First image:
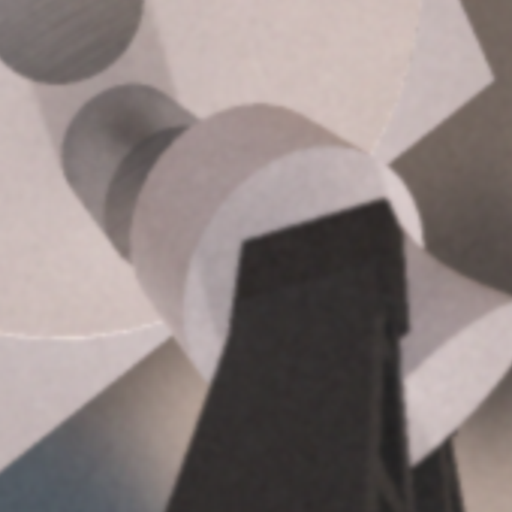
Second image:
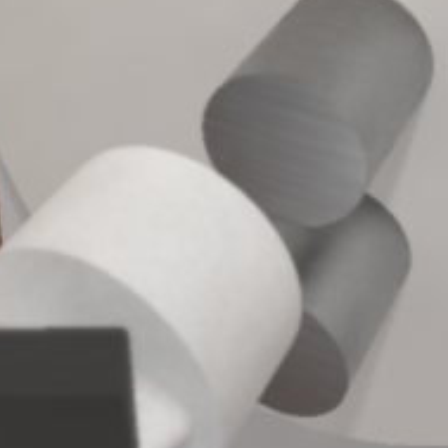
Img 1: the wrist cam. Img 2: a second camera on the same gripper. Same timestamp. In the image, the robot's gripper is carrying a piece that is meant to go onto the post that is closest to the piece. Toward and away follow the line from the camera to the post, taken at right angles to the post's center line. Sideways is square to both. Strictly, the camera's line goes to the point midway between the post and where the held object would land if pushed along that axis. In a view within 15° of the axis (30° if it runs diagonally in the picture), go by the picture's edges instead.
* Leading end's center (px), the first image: (243, 218)
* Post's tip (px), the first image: (177, 199)
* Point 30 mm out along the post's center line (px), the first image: (252, 275)
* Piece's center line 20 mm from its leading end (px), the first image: (307, 276)
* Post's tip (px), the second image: (280, 151)
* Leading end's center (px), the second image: (177, 260)
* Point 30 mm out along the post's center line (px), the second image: (175, 289)
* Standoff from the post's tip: 22.5 mm
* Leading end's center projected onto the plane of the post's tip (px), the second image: (254, 162)
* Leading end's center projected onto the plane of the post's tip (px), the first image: (188, 169)
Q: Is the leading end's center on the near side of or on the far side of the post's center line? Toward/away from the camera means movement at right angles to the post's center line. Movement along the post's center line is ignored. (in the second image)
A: Far side
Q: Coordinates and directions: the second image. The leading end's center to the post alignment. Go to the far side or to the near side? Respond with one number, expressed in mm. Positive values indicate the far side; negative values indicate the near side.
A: -4.6
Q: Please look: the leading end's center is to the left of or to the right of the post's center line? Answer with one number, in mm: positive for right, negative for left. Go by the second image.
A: -1.9
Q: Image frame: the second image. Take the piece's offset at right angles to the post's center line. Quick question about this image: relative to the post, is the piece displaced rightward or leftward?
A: It's displaced leftward.
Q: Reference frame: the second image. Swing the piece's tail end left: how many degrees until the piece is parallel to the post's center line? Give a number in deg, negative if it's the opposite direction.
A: 0
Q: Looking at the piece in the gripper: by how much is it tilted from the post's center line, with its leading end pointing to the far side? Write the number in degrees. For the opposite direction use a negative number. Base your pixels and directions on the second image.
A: 0
